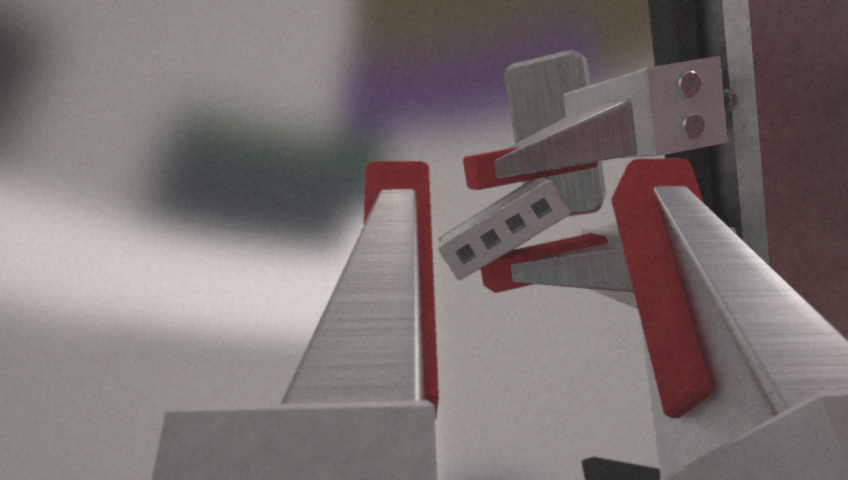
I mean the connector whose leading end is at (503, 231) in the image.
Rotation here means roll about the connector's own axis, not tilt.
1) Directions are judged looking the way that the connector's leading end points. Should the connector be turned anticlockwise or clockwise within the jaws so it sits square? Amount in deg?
23° anticlockwise
